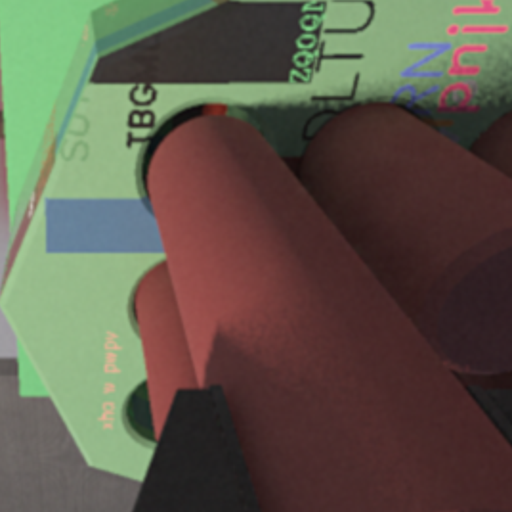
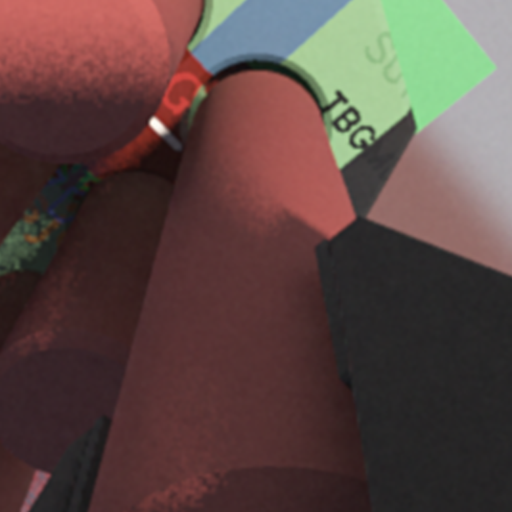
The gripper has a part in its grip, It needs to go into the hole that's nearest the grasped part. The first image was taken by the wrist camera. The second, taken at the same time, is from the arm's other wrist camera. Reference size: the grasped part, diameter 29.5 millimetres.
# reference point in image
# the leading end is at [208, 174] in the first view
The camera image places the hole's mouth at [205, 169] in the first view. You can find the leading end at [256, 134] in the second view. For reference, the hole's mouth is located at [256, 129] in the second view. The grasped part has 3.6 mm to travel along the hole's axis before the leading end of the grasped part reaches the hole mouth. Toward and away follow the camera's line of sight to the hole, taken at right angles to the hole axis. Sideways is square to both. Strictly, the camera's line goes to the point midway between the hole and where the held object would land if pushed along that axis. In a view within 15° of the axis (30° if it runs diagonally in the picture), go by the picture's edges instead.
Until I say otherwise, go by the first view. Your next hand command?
It's lined up and straight, so slide it straight in.
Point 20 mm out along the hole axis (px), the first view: [221, 201]
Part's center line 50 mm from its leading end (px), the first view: [258, 276]
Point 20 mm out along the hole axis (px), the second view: [257, 158]
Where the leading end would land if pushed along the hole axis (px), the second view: [256, 129]
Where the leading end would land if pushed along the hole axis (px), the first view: [205, 169]
